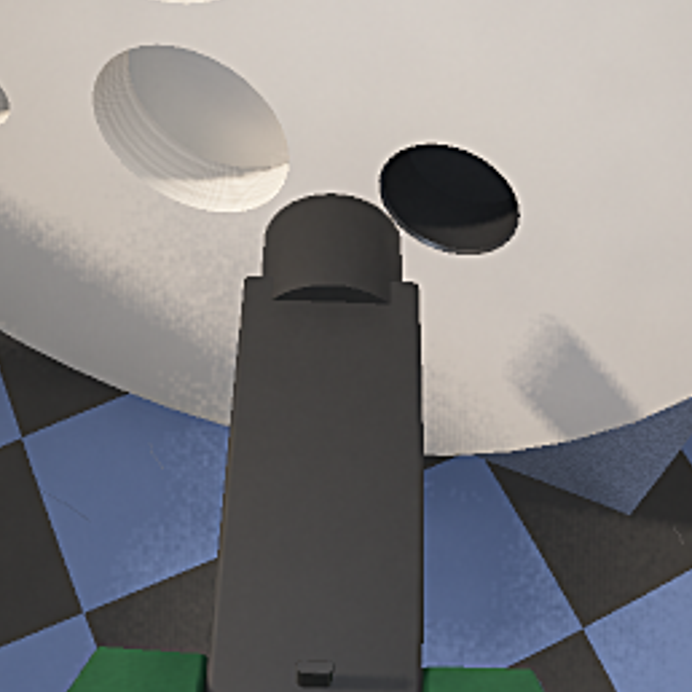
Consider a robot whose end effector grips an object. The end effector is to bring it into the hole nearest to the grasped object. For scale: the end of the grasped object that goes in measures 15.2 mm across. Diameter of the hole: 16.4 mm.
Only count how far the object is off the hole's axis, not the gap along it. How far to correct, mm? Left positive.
-10.1 mm
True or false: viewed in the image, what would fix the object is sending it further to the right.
True
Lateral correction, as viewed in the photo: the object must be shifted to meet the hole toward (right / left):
Right
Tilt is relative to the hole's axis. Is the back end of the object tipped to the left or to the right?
right
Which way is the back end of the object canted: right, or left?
It's canted right.
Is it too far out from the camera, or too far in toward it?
Too far out from the camera, 1.7 mm.
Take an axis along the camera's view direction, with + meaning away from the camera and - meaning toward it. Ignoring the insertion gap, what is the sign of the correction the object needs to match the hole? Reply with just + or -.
-
